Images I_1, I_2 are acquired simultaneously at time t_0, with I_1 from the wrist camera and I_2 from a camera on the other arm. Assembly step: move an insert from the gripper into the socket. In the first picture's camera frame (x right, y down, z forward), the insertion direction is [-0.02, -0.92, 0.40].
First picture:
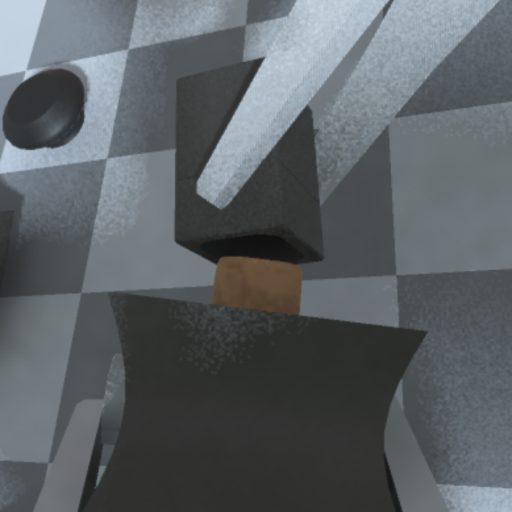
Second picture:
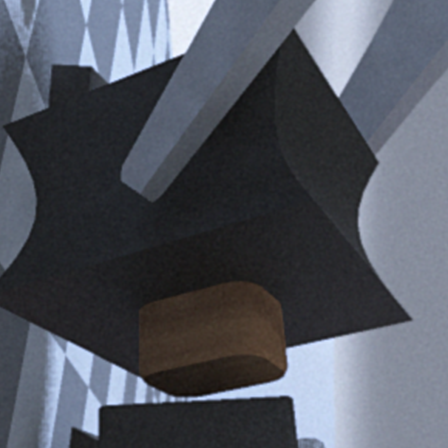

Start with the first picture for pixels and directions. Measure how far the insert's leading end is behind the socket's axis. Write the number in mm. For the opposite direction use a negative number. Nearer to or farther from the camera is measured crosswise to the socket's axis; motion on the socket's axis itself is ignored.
-3.7

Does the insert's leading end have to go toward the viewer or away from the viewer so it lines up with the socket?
Away

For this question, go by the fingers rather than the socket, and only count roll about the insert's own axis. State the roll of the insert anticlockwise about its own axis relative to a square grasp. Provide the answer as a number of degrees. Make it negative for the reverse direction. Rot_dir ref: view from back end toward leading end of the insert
-4

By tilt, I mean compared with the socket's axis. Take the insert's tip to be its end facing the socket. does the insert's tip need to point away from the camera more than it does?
yes

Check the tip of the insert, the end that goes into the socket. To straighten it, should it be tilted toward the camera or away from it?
Away from it

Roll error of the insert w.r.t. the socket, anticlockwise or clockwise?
Clockwise

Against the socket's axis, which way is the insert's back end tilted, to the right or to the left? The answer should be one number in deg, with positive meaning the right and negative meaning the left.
-8
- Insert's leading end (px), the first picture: [257, 269]
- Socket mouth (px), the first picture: [253, 252]
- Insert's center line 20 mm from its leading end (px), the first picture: [246, 371]
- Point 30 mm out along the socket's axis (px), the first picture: [259, 401]
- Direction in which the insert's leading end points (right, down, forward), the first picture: [0.11, -0.93, 0.35]
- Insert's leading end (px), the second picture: [214, 377]
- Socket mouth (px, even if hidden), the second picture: [196, 410]
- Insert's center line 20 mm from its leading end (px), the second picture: [207, 267]
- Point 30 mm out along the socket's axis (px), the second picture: [187, 238]
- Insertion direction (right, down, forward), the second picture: [0.05, 0.90, -0.44]
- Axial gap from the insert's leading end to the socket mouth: 4.8 mm
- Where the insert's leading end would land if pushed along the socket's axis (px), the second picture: [216, 408]
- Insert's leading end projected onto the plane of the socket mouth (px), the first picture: [256, 247]

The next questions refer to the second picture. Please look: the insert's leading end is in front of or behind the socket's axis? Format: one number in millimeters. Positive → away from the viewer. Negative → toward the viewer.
-1.9

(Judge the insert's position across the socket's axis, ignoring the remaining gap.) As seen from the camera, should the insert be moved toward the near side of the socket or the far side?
far

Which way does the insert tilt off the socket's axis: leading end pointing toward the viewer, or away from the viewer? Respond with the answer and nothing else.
Toward
